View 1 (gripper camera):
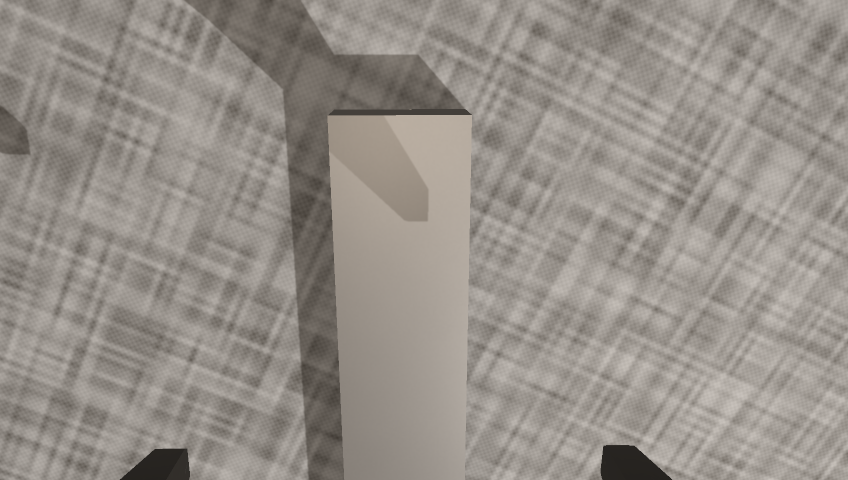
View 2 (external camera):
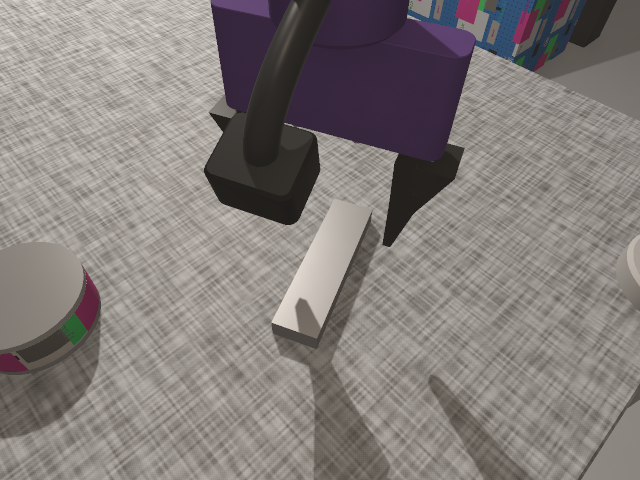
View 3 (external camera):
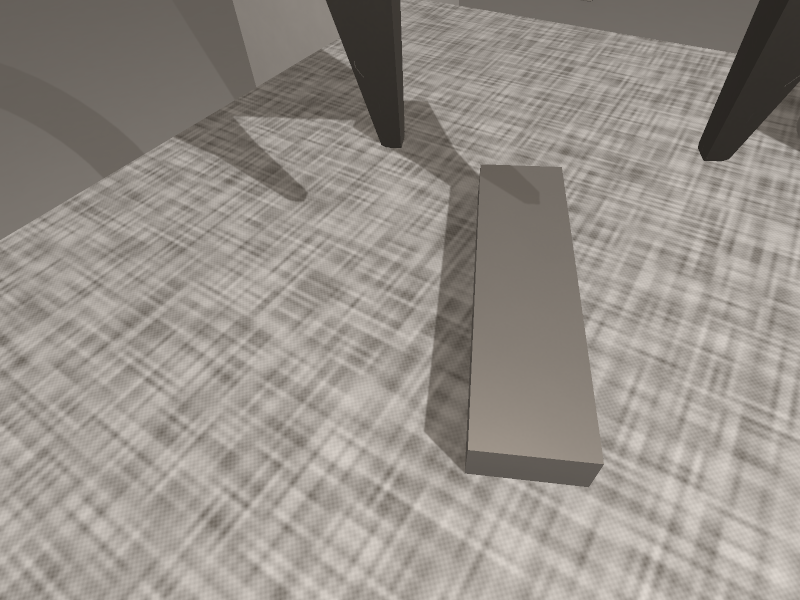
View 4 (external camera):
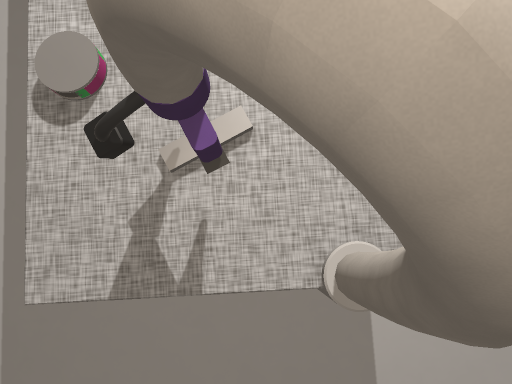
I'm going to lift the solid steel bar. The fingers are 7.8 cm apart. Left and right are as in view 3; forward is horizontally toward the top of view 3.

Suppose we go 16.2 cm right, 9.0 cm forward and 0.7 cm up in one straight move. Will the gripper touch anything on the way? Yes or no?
No
